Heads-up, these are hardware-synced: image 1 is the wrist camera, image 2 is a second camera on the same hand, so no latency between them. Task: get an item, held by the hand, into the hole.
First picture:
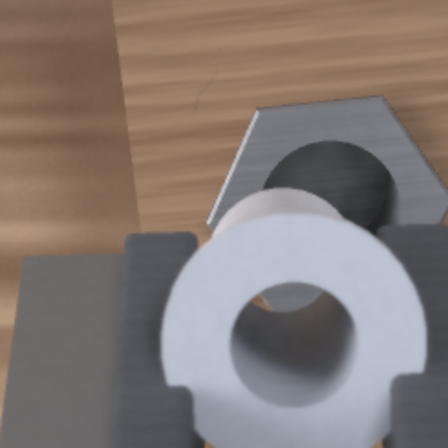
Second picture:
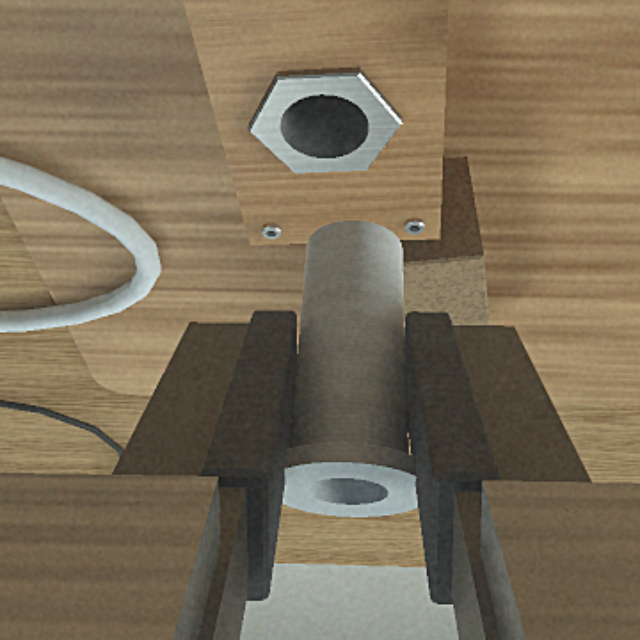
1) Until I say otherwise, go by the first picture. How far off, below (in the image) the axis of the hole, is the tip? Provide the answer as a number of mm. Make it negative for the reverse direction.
0
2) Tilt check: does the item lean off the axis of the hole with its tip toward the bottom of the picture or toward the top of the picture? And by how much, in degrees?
1.8° down
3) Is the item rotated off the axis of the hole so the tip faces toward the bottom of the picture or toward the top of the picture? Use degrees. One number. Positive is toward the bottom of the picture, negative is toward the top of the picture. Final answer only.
+1.8
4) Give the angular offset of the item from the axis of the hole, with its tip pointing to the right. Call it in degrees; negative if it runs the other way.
-1.3
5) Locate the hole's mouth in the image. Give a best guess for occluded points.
(329, 212)
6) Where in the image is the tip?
(282, 263)
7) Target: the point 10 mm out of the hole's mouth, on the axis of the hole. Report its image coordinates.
(333, 228)
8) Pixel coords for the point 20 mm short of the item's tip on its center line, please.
(288, 308)
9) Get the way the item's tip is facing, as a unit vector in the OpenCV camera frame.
[-0.01, -0.23, 0.97]
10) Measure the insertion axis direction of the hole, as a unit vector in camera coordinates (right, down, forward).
[0.01, -0.26, 0.97]
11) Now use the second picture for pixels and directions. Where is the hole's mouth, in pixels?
(324, 127)
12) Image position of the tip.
(354, 249)
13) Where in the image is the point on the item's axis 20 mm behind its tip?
(350, 380)
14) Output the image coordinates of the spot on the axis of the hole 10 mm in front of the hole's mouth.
(322, 169)
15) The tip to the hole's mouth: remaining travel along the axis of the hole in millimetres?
26 mm
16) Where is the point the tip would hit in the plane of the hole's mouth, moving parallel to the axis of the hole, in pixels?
(354, 127)
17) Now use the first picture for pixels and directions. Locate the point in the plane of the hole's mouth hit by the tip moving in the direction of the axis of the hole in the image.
(281, 214)
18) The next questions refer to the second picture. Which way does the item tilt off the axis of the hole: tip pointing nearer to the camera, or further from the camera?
nearer
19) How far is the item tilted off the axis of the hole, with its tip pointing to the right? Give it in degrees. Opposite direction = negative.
+1.3
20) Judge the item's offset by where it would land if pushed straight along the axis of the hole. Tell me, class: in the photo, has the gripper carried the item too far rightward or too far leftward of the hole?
It has carried it too far rightward.
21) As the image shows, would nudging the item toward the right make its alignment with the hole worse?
Yes
